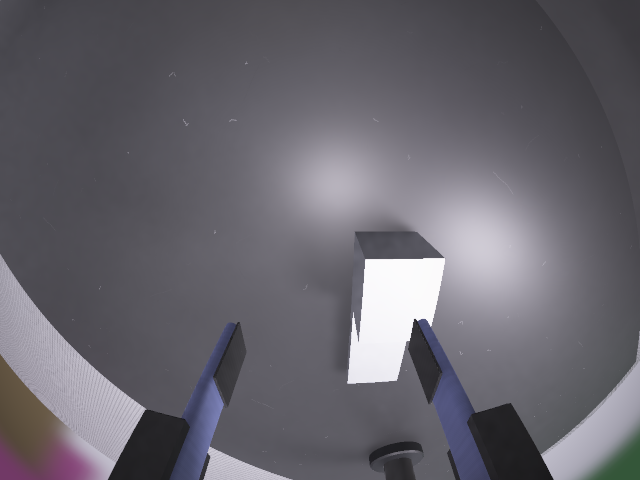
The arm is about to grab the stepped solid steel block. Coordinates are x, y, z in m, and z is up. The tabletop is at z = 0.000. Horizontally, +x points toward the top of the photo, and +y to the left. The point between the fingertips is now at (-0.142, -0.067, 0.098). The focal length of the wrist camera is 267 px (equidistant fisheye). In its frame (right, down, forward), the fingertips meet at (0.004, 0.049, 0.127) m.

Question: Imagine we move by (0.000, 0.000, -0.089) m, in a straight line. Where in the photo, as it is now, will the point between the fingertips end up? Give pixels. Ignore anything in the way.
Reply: (325, 266)

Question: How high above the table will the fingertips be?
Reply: 0.009 m

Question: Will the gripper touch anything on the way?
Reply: Yes.

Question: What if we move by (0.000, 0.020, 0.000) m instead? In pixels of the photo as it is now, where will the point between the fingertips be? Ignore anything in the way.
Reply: (287, 338)

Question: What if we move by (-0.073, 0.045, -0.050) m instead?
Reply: (269, 365)
